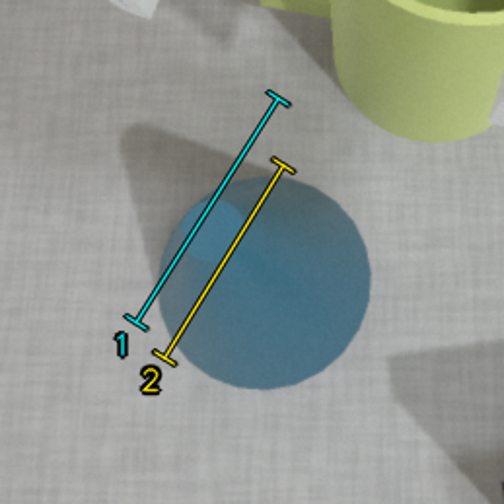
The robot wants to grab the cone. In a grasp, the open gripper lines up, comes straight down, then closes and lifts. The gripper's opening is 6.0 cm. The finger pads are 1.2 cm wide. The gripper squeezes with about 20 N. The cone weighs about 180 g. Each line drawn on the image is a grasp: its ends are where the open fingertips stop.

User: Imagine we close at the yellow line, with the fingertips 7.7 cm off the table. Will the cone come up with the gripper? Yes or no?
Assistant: Yes
